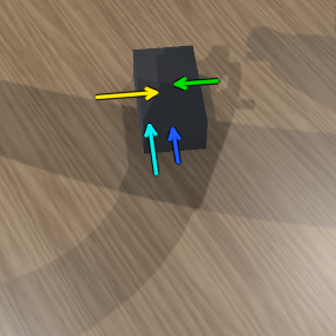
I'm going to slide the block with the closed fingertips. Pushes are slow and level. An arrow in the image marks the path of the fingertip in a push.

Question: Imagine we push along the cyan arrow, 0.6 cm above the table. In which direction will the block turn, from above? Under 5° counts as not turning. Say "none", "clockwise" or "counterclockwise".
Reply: clockwise
